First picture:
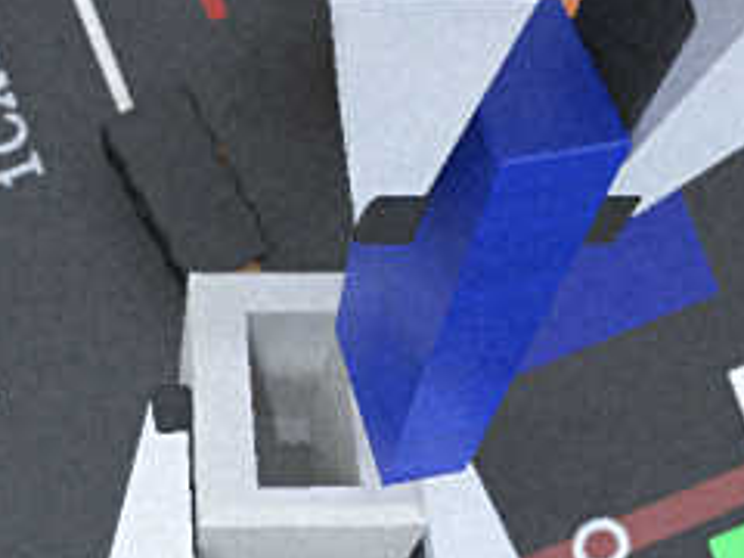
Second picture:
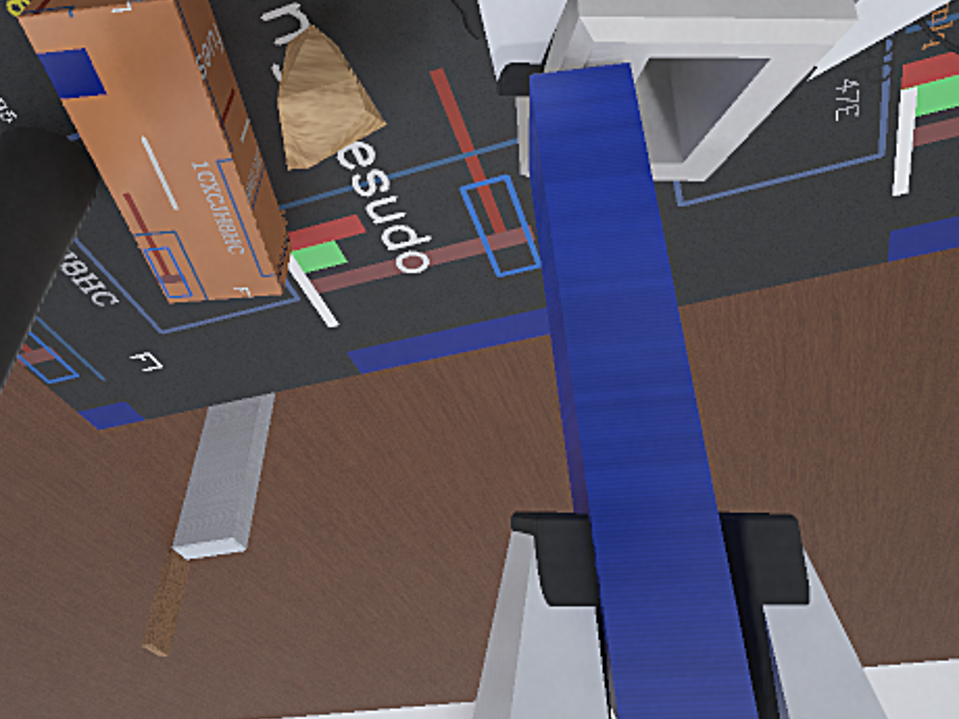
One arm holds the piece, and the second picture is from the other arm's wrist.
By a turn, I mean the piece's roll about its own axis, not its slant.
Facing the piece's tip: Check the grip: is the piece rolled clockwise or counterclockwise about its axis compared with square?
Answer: Clockwise
